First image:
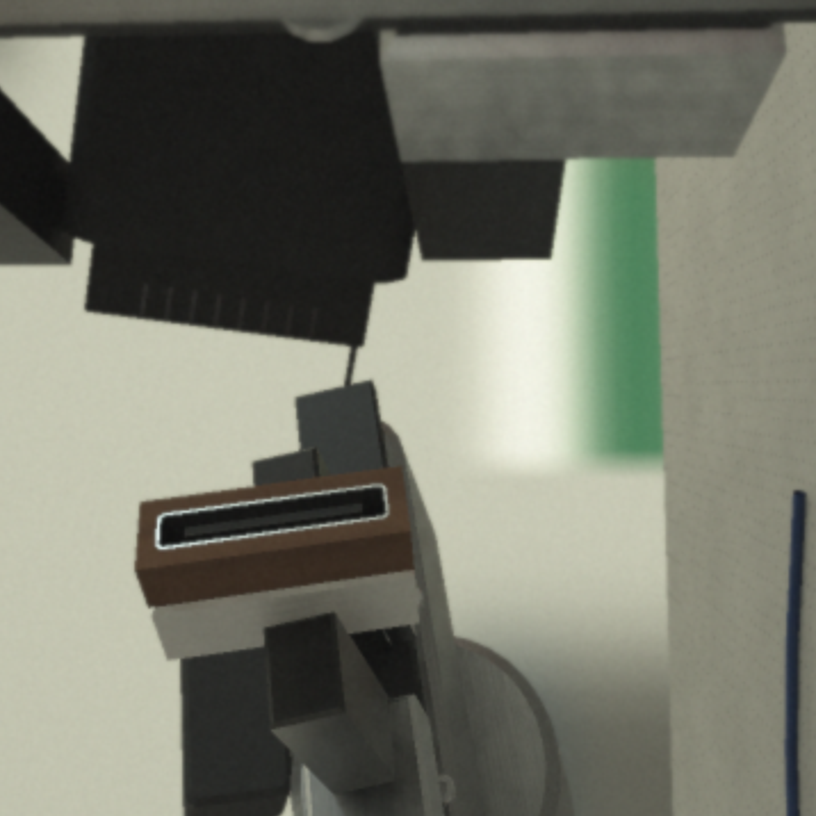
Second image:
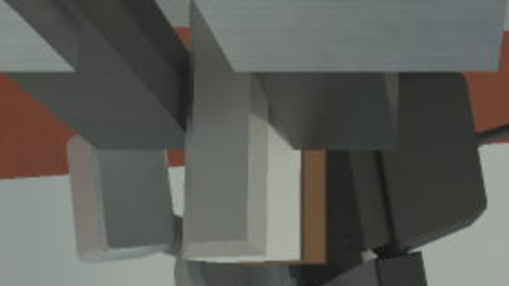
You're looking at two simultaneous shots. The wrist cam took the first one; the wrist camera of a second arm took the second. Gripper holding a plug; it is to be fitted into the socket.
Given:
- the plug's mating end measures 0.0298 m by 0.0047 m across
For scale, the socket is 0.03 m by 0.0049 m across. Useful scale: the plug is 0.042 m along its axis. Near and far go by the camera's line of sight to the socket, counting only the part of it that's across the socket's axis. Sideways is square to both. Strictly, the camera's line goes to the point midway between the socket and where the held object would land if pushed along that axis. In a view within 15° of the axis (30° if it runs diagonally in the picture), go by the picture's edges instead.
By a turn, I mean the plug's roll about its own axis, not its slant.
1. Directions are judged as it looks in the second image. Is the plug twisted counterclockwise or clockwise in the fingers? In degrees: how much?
clockwise, 10°

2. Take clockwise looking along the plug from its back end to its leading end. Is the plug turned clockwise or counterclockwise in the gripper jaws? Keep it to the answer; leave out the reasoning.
counterclockwise
